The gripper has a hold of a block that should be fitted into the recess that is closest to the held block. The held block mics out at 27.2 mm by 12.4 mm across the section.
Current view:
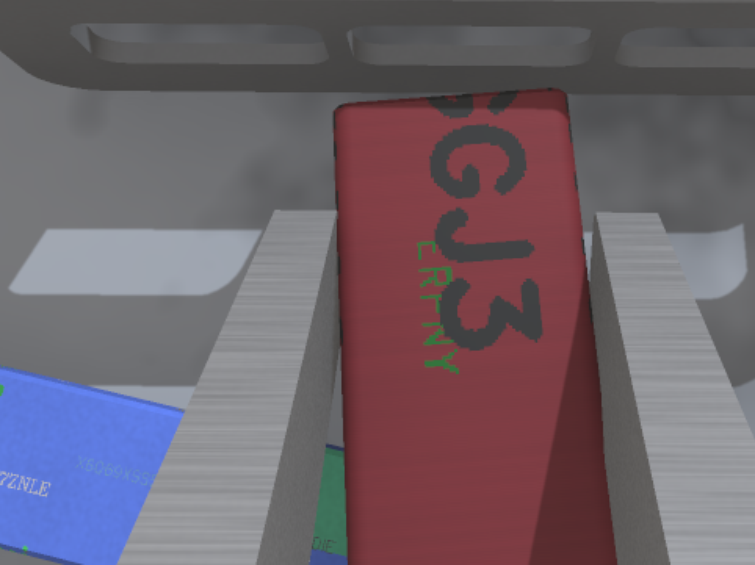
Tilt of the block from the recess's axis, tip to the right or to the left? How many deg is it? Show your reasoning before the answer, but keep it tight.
Tip at (450, 108)
30 mm back along its center line: (469, 373)
If it were straight, that would be at (446, 374)
The difference has a component of 23.1 px to the right
At about 9.16 px/mm, that's 23.1 / 9.16 = 2.5 mm
Its tail end leans asin(2.5 / 30) = 5° that way, so its tip points to the left
Answer: 5 deg left
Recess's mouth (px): (471, 46)
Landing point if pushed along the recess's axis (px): (451, 47)
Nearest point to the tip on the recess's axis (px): (471, 108)
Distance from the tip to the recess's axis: 2.5 mm
